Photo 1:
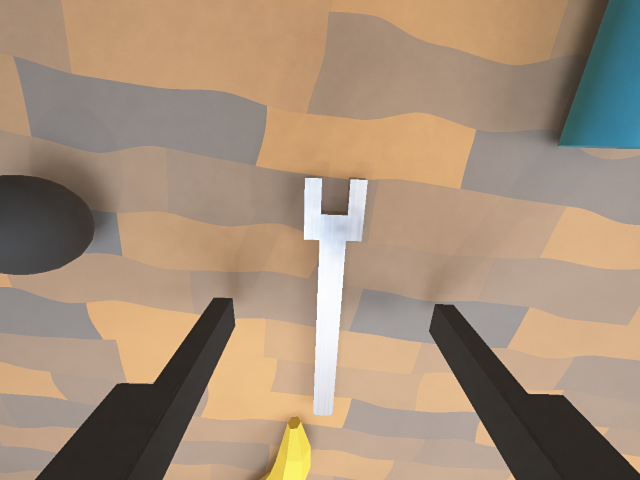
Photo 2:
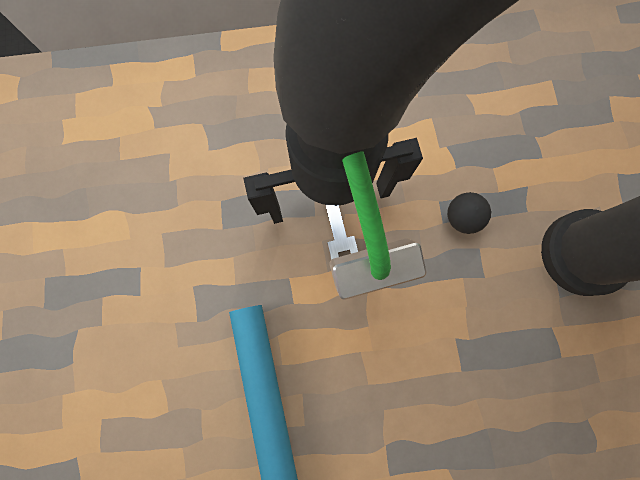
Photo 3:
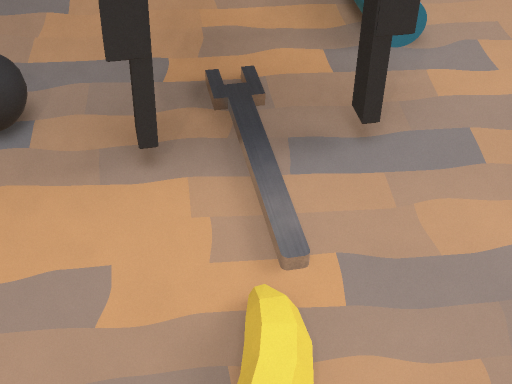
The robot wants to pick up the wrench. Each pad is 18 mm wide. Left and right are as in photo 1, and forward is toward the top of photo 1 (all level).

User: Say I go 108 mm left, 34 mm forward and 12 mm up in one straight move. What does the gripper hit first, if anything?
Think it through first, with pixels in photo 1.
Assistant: Path of the gripper's tip: (333, 313) to (93, 265)
Height above the table: 14 mm to 26 mm
After 69 mm, a finger hits the ball at (59, 267).
Answer: The ball
